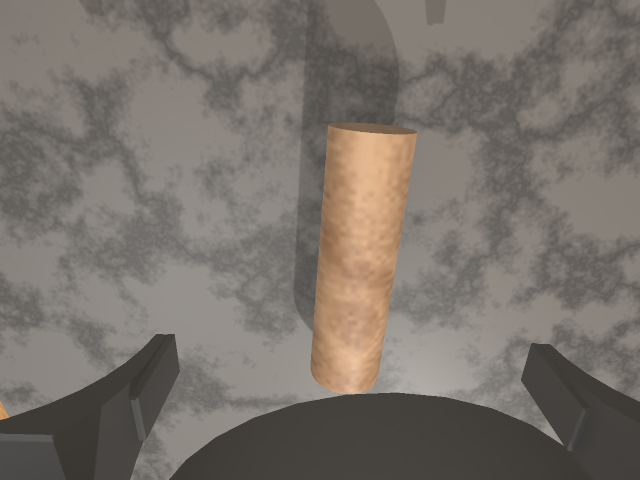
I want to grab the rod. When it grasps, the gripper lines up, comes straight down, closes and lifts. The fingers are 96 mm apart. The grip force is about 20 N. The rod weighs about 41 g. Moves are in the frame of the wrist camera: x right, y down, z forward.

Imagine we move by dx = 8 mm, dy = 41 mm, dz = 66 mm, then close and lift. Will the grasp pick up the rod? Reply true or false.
false

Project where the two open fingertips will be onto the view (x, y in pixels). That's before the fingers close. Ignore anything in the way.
(249, 402) and (464, 407)

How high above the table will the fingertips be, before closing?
17 mm

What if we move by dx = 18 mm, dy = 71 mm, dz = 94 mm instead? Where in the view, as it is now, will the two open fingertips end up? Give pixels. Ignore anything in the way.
(279, 436) and (463, 441)

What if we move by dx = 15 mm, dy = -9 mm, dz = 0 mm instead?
(233, 320) and (580, 329)
